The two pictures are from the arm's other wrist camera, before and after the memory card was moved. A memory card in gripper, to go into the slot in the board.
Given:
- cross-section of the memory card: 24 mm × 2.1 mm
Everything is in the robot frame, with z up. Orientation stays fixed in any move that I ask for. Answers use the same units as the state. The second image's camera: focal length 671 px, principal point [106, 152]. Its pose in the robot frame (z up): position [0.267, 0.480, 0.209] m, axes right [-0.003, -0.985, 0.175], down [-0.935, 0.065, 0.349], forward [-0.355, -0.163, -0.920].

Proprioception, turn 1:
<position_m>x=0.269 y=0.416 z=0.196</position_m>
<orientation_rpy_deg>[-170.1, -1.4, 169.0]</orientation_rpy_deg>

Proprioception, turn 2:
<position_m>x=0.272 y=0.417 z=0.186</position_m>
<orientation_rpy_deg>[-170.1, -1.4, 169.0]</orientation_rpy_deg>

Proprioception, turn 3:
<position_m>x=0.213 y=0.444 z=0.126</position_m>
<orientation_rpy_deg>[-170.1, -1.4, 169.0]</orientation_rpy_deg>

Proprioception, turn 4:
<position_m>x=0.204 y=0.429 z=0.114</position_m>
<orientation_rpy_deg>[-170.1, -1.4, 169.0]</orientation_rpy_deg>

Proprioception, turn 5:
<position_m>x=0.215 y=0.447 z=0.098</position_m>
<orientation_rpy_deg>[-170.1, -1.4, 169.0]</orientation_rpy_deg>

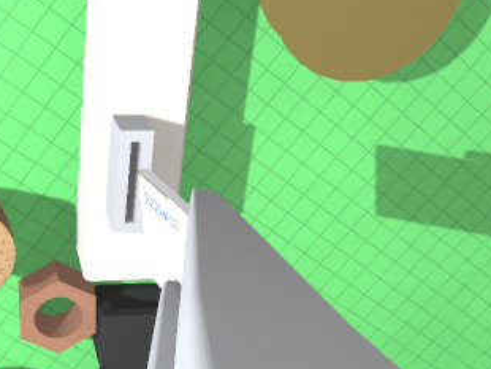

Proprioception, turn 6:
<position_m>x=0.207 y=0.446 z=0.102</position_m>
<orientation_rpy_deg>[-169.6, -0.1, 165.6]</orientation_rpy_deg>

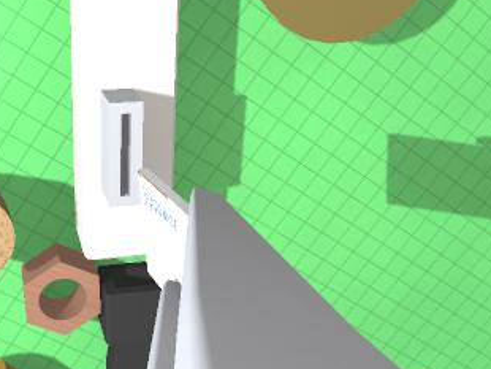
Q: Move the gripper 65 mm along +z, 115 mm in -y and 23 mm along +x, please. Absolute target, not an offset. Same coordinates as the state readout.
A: x=0.230 y=0.331 z=0.167
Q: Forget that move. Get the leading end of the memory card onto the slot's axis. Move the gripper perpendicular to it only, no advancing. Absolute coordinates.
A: x=0.203 y=0.441 z=0.102
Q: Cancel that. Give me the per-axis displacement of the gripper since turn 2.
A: x=-0.065 y=0.029 z=-0.084
